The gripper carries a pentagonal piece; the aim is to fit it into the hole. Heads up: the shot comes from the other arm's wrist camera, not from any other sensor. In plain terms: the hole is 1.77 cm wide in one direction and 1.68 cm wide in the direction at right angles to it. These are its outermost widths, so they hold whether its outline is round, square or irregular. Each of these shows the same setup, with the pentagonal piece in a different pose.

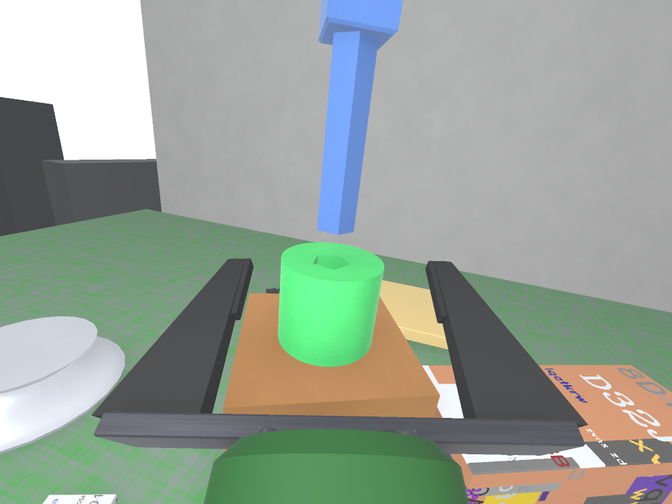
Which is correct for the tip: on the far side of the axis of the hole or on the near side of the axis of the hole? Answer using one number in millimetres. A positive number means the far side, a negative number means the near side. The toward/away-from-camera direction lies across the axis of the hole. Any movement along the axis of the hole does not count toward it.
0.0
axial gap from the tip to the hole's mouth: 15.7 mm

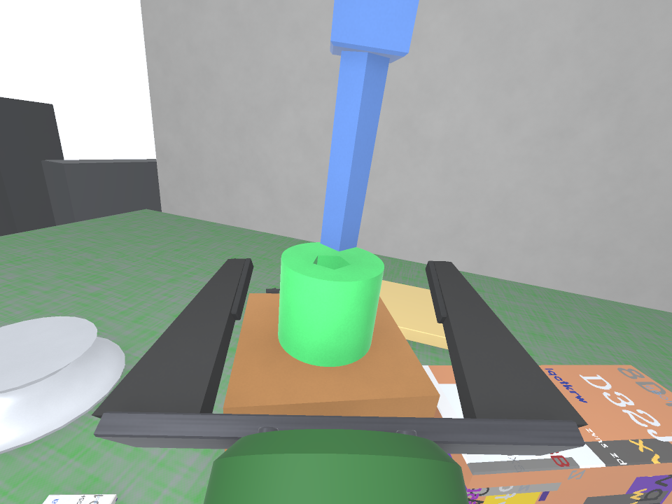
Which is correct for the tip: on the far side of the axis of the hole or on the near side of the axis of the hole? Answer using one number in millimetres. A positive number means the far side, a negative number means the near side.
0.9
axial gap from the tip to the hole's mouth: 9.4 mm

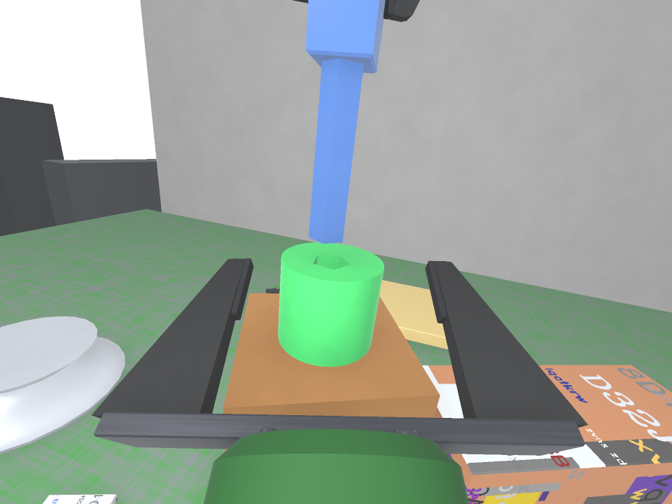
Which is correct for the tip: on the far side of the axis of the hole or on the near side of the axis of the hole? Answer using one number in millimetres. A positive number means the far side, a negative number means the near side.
7.0
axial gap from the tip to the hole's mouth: 8.9 mm

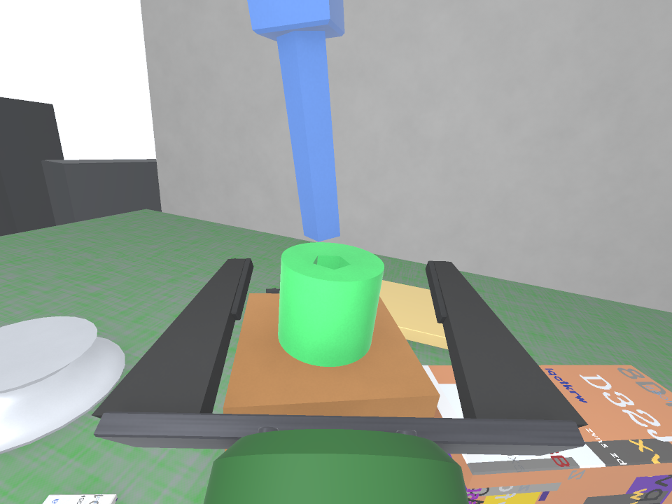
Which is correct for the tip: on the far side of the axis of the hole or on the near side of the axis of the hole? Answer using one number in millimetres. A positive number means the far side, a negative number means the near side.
-0.8
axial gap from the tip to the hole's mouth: 13.6 mm

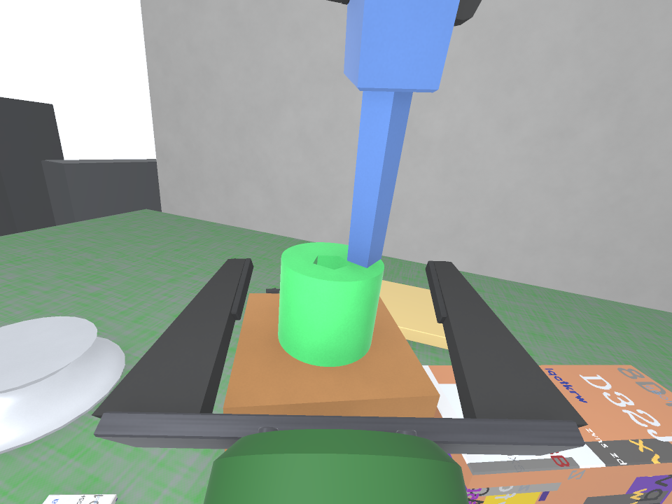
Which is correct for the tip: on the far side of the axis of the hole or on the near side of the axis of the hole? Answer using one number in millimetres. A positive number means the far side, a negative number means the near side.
5.0
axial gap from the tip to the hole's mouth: 2.9 mm

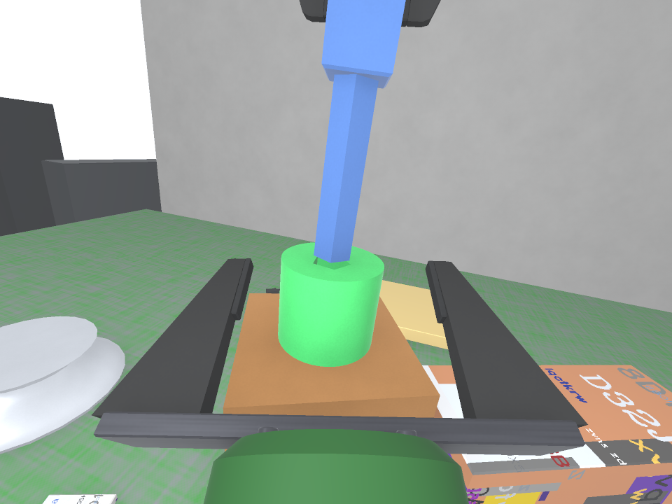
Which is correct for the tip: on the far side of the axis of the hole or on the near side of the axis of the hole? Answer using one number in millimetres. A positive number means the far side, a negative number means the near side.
0.1
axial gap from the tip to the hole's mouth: 2.9 mm
